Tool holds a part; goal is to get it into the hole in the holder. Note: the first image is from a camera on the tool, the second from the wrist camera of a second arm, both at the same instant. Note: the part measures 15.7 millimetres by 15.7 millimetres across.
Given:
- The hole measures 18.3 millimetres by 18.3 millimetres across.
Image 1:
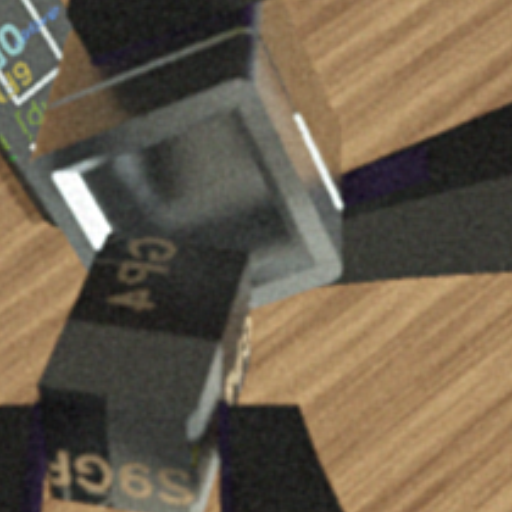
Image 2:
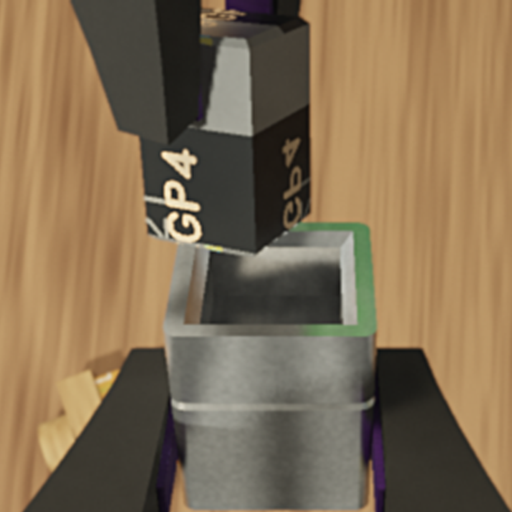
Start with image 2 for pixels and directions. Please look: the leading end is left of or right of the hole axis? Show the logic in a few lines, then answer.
Leading end at (231, 229), hole at (273, 275)
Gap along the axis ≈ 5.2 mm
Pushed straight in, it lands at (233, 262)
Its miss has a component of 38.9 px left
Scale that way ≈ 7.53 px/mm
Offset = 38.9 / 7.53 = 5.2 mm
=> left

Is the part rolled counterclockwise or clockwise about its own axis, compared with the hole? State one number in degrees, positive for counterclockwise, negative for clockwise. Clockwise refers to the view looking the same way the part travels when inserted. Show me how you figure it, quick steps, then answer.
Across its leading end, its midline runs from (185, 221) to (279, 238)
Matched to the hole, that would run from (177, 229) to (285, 229)
So it's rolled about 25° clockwise
=> -25

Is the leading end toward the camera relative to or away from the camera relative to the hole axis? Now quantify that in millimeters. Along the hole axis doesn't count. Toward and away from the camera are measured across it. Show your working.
Image 2: leading end at (231, 229), hole at (273, 275)
Image 1: leading end at (181, 294), hole at (187, 221)
Let g be the gap along the axis, d the offset away from image 2's camera, and s the offset to the right in image 2
s ≈ -5.2 mm
In image 2 it looks 6.1 mm out along the axis: 0.83 g + 0.56 d + 0.01 s = 6.1
In image 1 it looks 0.4 mm across the axis (right is positive): -0.81 d - 0.59 s = 0.4
Solving: g = 5.2 mm, d = 3.3 mm
=> away, 3.3 mm

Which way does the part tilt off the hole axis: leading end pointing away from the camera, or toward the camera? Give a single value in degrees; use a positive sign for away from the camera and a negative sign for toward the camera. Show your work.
If it were straight, the part would be seen about 58° from end-on
It's seen about 69° from end-on
Its back end leans 69 - 58 = 11° away from the camera, so its leading end points toward the camera
=> -11

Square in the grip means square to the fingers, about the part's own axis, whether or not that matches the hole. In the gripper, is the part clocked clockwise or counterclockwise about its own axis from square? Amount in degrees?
counterclockwise, 1°

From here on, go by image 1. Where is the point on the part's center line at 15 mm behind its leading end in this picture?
(146, 386)

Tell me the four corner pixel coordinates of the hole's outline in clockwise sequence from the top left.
(73, 181), (229, 122), (298, 259), (150, 311)

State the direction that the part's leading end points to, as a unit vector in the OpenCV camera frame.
[0.20, -0.69, 0.69]

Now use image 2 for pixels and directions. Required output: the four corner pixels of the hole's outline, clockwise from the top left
(209, 237), (340, 237), (343, 316), (197, 316)

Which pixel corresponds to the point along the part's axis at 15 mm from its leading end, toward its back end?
(226, 115)

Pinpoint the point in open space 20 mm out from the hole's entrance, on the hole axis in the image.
(268, 135)

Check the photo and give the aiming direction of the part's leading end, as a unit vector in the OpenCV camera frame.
[0.00, 0.86, 0.50]

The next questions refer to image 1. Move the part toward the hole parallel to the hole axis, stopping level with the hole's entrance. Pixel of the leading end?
(184, 268)
